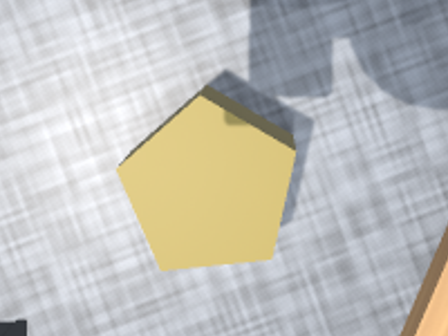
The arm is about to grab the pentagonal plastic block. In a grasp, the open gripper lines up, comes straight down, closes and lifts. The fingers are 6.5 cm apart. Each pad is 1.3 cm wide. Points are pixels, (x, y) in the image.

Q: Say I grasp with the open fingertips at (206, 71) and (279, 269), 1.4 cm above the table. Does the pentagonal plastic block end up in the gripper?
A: Yes
